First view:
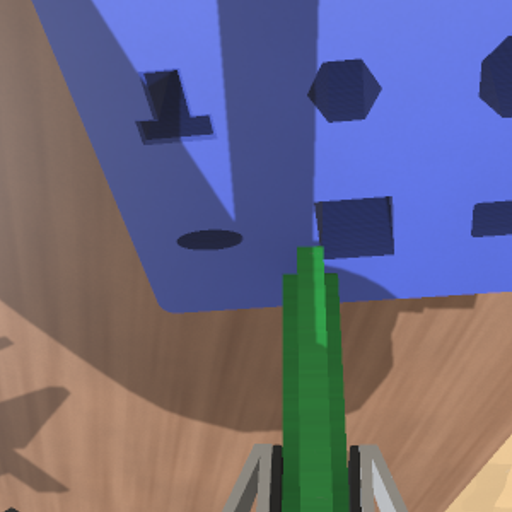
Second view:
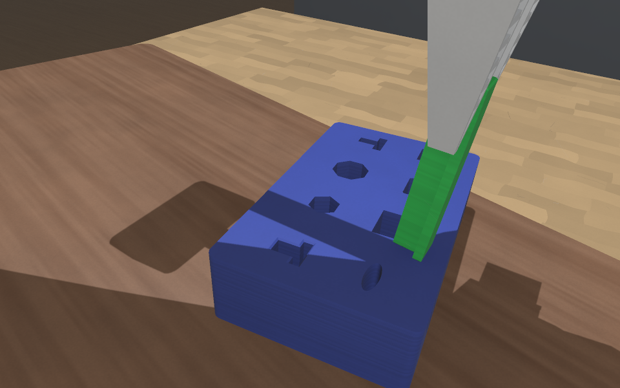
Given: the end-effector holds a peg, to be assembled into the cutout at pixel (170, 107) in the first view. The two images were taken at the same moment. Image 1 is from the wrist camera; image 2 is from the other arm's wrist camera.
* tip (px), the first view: (310, 263)
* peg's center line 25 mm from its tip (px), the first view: (312, 357)
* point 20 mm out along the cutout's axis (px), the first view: (153, 177)
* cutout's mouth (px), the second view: (290, 248)
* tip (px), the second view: (410, 246)
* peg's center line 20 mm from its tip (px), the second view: (426, 203)
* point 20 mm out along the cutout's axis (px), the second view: (291, 204)
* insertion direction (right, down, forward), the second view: [-0.05, 0.82, 0.57]
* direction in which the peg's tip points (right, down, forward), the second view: [-0.15, 0.80, 0.58]
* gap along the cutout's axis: 1 mm
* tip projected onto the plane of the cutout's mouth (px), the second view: (410, 248)
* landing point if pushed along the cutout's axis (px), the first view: (310, 260)

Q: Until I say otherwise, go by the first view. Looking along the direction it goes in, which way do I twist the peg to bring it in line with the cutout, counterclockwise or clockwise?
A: Twist it 6° counterclockwise.

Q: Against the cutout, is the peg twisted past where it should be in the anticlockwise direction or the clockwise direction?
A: clockwise

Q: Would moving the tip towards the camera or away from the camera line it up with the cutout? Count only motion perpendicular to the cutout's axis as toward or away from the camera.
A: towards

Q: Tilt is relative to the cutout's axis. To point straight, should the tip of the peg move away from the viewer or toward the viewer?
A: away

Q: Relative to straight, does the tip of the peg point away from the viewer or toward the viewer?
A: toward

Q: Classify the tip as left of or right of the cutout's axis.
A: right

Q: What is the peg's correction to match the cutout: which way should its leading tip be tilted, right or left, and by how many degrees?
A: Right, 3 degrees

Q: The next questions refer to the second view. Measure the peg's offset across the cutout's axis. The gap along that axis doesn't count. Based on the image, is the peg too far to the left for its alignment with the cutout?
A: No

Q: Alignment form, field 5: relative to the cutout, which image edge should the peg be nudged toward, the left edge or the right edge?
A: Left edge

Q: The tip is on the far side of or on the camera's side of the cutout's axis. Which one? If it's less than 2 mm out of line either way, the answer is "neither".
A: far side

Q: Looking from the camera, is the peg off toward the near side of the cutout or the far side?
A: Far side
